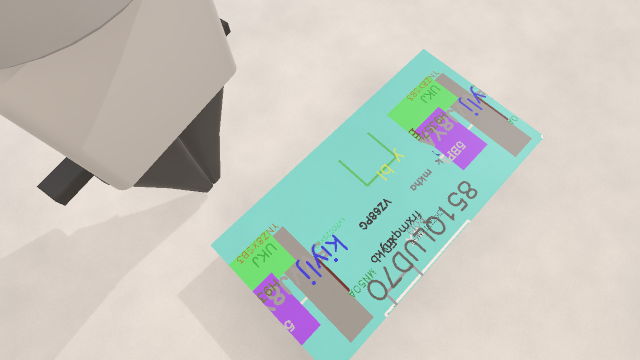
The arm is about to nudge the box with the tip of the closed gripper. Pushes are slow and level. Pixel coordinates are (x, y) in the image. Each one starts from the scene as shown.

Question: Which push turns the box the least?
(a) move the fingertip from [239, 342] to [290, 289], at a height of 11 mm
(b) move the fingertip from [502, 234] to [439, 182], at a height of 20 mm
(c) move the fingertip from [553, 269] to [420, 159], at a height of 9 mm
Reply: (a)

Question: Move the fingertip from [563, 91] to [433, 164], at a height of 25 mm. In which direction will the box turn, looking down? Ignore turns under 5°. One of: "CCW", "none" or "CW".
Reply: none
